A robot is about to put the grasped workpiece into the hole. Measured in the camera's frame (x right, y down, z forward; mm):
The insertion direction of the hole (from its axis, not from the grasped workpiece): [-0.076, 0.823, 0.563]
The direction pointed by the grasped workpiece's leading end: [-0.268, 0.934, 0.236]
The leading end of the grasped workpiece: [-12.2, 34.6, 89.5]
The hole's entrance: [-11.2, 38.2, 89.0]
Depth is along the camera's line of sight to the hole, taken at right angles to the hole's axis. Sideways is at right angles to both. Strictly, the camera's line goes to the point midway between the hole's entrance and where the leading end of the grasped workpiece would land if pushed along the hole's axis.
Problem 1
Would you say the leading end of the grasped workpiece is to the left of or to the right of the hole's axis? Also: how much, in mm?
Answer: 0.9 mm left
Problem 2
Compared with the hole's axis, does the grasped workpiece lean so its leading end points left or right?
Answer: left
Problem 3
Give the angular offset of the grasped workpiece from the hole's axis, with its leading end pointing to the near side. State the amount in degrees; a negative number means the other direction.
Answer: 19
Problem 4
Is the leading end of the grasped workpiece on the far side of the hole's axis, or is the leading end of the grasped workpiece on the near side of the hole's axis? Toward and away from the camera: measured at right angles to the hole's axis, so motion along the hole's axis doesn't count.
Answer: far side
